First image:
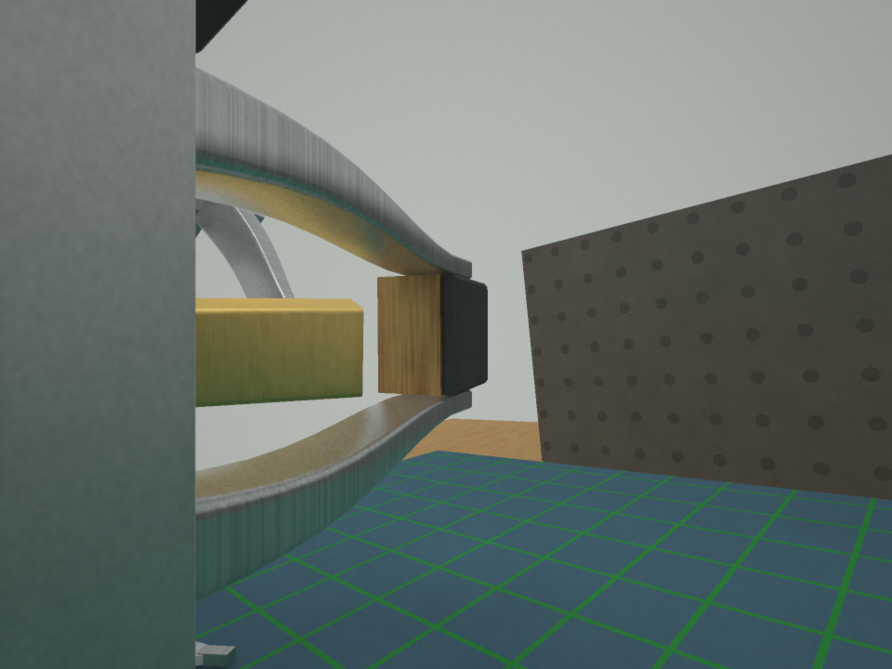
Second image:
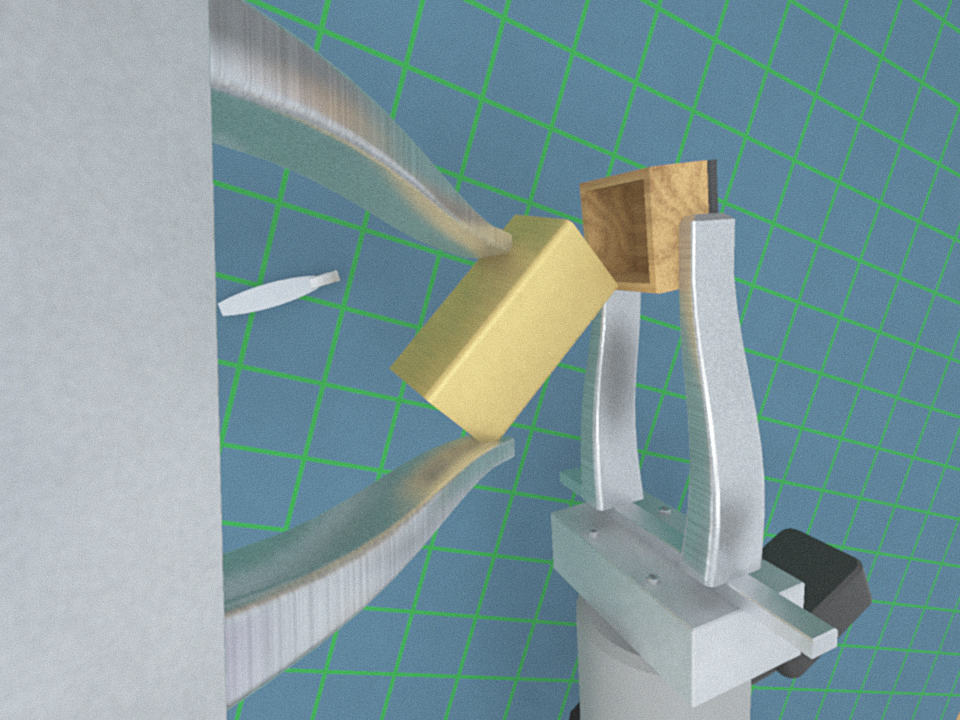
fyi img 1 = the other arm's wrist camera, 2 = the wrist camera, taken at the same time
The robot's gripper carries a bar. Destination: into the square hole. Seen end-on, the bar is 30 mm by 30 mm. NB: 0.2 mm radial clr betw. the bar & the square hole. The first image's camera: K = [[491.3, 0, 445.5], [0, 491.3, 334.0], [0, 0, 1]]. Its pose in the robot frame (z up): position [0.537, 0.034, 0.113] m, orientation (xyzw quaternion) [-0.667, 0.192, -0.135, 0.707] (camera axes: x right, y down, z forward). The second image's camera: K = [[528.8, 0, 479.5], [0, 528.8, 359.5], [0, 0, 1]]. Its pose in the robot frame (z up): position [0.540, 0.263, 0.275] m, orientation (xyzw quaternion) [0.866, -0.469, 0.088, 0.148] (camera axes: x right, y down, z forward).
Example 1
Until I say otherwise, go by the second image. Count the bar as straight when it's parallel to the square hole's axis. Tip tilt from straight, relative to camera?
4° toward the camera.
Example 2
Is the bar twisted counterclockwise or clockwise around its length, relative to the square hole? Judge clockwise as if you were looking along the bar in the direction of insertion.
clockwise
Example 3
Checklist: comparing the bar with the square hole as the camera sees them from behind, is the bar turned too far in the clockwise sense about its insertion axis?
Yes
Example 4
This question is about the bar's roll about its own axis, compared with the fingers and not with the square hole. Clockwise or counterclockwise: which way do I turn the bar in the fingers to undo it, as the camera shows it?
counterclockwise
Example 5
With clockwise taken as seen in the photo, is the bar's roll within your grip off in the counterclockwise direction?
No
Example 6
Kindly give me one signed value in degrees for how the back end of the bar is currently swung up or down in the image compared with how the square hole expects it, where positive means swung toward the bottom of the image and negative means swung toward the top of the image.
+39°
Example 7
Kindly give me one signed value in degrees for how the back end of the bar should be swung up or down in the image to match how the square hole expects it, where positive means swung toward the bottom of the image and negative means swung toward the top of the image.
-39°
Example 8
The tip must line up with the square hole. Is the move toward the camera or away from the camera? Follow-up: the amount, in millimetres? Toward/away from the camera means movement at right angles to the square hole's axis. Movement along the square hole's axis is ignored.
3.9 mm toward
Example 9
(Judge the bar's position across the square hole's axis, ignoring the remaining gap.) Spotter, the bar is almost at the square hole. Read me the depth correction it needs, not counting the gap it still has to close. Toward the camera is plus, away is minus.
+3.9 mm
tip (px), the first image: x=355, y=345
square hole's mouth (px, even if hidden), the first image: x=401, y=334
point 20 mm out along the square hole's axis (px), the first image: x=351, y=334
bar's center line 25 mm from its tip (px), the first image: x=280, y=347
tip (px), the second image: x=564, y=250
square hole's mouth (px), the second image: x=615, y=234
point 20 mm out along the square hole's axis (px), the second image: x=561, y=243
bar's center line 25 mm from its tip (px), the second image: x=516, y=310
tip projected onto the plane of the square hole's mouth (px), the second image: x=608, y=243
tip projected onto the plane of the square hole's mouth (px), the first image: x=398, y=345
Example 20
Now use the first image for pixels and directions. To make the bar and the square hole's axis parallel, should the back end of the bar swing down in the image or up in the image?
up
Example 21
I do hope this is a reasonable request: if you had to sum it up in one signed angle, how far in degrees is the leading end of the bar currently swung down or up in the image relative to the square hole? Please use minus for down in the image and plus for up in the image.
+2°
